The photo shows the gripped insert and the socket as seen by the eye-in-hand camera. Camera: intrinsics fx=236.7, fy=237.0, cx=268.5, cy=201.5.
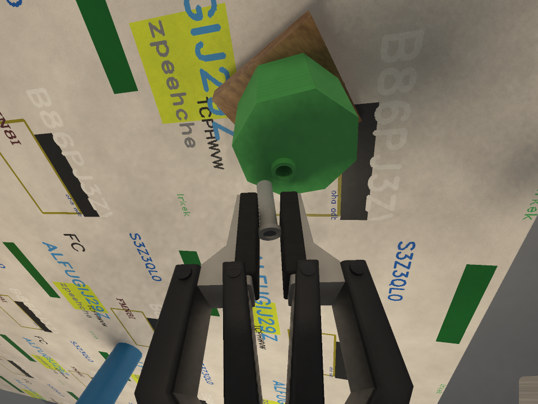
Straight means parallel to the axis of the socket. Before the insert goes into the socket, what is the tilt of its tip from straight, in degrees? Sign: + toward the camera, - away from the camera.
+2°

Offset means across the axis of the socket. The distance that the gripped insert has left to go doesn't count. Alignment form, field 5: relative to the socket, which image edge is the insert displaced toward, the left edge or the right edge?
Left edge

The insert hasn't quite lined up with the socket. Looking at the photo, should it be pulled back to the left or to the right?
It should be pulled back to the right.

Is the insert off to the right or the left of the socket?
It's off to the left.

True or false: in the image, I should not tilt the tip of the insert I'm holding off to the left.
True

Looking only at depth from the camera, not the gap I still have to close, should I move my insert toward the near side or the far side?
Toward the near side.
